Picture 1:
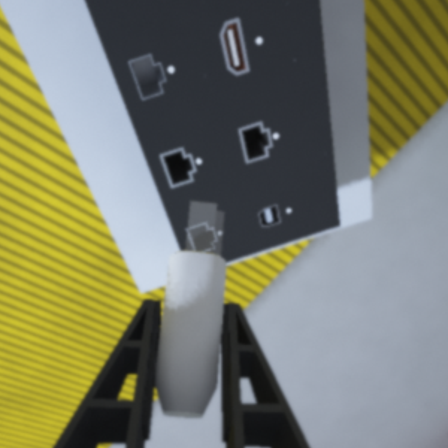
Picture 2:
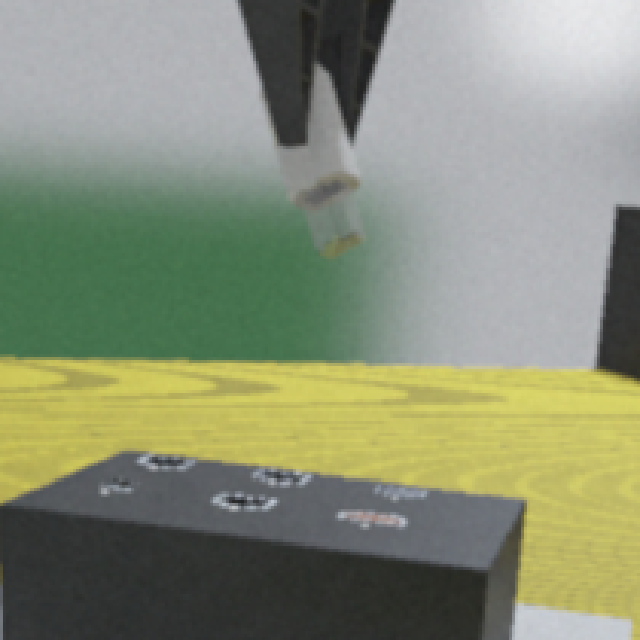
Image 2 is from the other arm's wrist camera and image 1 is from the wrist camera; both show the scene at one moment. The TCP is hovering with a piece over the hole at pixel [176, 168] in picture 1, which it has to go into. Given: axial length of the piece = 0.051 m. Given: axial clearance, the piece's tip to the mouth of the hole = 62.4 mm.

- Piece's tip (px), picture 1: [202, 213]
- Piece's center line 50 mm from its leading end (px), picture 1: [183, 408]
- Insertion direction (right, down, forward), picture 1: [-0.20, -0.63, 0.75]
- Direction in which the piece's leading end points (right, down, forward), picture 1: [0.07, -0.94, 0.35]
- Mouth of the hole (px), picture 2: [281, 476]
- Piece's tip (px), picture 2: [342, 246]
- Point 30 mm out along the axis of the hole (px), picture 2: [286, 367]
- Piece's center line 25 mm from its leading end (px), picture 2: [315, 158]
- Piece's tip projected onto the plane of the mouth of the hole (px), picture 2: [328, 485]
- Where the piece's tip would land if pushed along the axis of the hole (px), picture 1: [174, 128]
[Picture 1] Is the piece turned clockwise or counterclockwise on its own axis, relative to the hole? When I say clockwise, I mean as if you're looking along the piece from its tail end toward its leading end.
Clockwise
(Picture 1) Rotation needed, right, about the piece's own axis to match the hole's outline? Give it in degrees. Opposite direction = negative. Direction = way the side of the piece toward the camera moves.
-18
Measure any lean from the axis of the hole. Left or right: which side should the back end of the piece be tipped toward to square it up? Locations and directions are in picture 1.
Right
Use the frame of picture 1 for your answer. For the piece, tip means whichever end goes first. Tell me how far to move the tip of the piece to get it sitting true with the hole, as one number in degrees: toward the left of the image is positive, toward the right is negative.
20°
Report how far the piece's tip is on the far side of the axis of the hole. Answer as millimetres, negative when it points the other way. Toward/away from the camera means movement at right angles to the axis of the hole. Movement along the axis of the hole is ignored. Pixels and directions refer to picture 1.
-15
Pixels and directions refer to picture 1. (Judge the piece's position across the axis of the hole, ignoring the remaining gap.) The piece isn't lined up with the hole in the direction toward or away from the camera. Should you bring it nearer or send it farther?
Farther
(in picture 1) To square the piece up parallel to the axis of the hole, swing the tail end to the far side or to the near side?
Near side
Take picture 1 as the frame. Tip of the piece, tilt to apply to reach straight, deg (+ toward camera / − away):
-27°
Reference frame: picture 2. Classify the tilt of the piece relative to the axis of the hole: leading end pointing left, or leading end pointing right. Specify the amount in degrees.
Right, 18 deg
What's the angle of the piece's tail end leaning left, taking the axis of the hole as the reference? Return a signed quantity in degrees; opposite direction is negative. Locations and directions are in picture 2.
18
